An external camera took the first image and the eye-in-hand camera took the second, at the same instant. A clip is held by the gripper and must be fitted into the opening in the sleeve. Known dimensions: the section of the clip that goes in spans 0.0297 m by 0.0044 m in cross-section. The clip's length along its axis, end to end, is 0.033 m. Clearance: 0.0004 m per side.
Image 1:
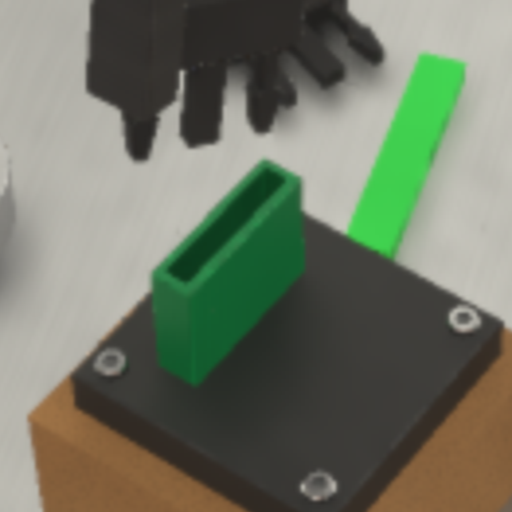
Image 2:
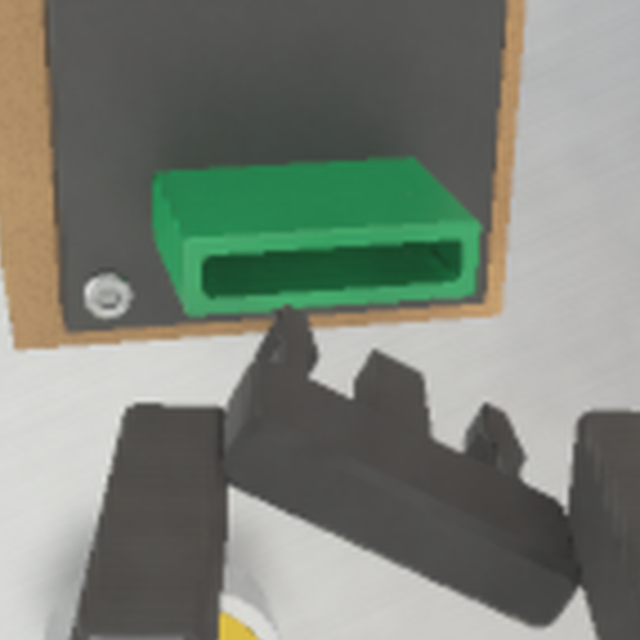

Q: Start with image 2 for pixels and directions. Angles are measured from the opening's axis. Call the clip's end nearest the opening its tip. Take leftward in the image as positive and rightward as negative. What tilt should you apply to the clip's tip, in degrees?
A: 13°

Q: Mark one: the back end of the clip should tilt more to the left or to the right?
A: right

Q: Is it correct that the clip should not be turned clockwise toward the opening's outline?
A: Yes

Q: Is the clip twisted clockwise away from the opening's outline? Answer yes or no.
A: Yes

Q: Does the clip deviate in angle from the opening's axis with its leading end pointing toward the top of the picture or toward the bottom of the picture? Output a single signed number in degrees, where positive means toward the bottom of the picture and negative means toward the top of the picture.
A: -1

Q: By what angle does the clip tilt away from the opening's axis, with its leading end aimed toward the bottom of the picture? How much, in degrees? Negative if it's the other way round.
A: -1

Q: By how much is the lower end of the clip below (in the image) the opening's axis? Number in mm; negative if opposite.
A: 4.5

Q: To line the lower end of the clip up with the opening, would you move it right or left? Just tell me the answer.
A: Left

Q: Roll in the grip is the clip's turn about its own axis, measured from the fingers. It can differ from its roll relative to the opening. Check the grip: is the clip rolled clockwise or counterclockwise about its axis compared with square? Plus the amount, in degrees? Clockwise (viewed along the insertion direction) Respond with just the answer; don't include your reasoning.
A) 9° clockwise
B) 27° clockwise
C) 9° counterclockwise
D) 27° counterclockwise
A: B
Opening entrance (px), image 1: (227, 224)
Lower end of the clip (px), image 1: (198, 140)
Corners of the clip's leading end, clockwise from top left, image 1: (124, 149), (261, 118), (272, 132), (134, 163)
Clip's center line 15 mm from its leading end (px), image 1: (205, 72)
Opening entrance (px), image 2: (334, 269)
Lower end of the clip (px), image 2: (387, 375)
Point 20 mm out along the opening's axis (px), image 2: (379, 333)
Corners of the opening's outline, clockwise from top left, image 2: (201, 255), (464, 238), (461, 281), (202, 299)
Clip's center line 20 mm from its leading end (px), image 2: (396, 462)
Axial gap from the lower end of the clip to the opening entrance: 20.7 mm
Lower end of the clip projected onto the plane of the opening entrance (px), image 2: (340, 305)
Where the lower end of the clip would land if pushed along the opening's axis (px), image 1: (204, 216)

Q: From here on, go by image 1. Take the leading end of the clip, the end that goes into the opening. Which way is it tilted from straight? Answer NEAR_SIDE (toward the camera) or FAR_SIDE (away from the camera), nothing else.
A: NEAR_SIDE

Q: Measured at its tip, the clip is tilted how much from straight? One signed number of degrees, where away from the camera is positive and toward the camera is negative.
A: -10°
